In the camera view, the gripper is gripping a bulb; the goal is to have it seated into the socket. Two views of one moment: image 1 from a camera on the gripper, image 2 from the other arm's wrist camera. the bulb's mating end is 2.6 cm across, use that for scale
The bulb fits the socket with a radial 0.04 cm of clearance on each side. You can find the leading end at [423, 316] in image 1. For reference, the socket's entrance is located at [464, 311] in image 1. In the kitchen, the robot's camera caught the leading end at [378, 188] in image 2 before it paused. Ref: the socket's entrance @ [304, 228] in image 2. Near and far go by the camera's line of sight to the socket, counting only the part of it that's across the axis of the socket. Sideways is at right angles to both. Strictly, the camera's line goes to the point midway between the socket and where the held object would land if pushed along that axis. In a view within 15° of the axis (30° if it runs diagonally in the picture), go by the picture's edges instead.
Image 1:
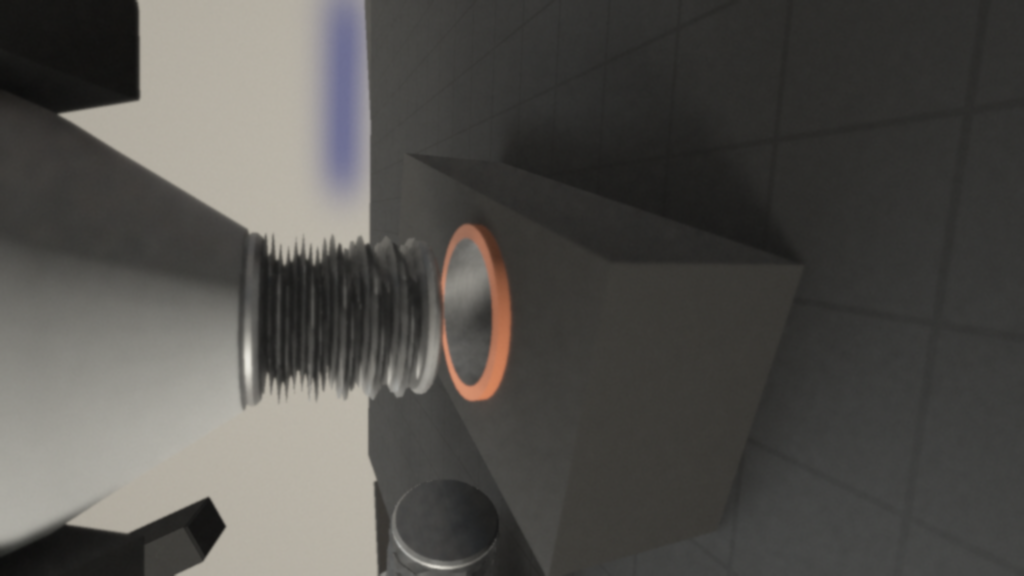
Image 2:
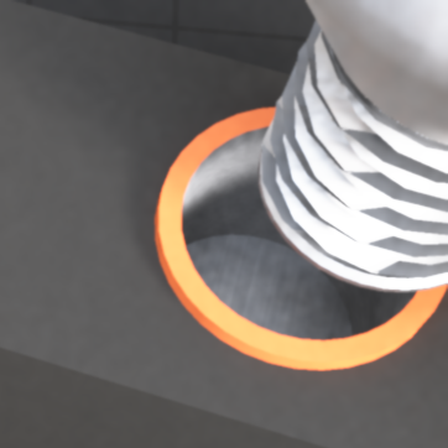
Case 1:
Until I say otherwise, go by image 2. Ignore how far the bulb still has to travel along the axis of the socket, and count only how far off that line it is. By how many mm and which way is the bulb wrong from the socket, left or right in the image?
4 mm right
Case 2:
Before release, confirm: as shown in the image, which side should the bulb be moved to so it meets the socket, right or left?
Left
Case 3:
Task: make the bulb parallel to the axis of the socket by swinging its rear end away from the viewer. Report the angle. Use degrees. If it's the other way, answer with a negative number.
-0.9
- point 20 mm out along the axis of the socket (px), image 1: [350, 315]
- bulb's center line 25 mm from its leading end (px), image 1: [254, 318]
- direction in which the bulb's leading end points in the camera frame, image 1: [0.91, 0.01, 0.41]
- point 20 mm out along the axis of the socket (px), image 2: [365, 127]
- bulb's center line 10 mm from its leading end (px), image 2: [413, 132]
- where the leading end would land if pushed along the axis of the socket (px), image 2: [350, 229]
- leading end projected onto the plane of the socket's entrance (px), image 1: [474, 314]
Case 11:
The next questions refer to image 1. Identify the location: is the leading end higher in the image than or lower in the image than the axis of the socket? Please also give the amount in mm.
1 mm lower
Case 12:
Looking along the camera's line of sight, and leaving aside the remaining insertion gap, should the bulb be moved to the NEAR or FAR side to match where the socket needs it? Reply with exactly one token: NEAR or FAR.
FAR
